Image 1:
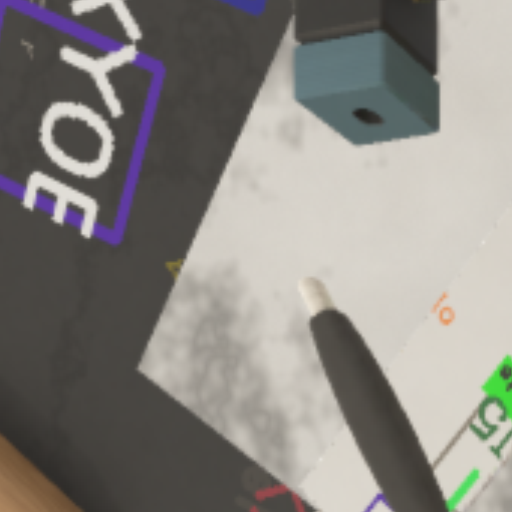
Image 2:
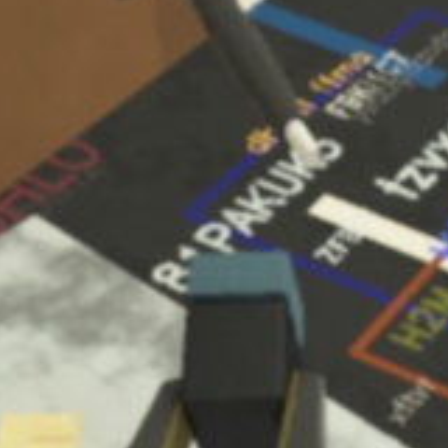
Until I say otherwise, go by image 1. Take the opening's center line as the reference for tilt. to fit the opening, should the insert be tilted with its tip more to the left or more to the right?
right
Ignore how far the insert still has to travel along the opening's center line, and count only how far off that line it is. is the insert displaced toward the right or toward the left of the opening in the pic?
toward the left
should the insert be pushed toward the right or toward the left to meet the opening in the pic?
toward the right
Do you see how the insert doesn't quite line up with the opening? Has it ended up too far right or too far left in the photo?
It's ended up too far left.
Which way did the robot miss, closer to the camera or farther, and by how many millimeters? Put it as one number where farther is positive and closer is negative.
+3.9 mm
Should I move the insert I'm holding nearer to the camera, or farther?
I should move it nearer.
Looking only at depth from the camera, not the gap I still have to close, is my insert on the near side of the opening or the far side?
It's on the far side.
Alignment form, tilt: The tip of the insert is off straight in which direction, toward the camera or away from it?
The tip is off straight by 16° away from the camera.
